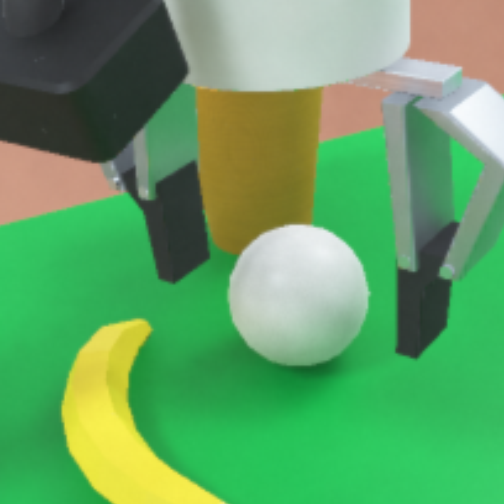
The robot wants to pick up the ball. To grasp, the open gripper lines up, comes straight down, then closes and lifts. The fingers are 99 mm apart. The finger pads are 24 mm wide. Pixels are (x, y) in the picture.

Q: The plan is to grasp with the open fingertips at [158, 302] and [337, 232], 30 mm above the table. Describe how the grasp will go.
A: A finger catches its edge, and pushes it aside.
